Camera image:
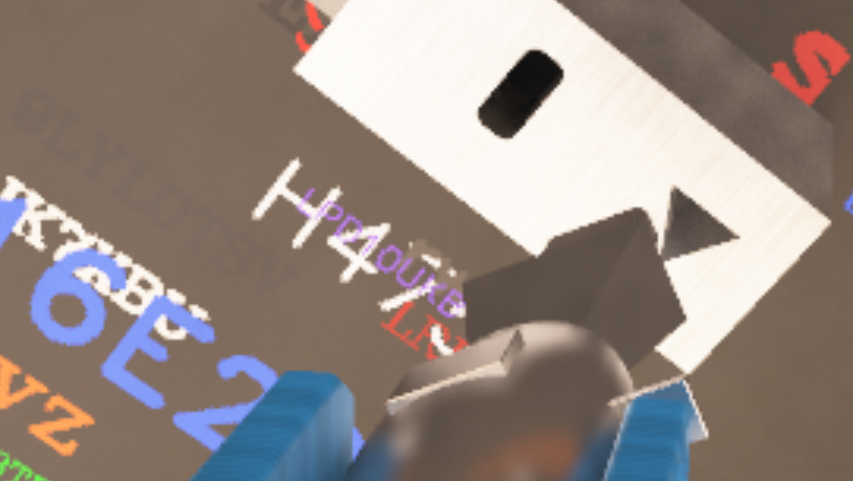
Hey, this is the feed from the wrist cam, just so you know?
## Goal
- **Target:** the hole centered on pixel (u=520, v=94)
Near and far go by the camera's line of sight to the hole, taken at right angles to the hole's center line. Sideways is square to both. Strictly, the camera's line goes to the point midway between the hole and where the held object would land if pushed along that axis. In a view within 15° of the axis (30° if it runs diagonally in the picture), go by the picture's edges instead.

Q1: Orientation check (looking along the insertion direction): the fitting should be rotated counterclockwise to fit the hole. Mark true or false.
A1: True

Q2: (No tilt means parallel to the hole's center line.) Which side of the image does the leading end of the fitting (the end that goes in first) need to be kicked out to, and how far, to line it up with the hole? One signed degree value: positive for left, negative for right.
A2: 2°

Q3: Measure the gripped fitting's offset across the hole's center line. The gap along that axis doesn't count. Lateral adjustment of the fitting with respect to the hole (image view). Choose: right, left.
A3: Left

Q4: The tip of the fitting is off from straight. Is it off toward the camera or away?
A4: away
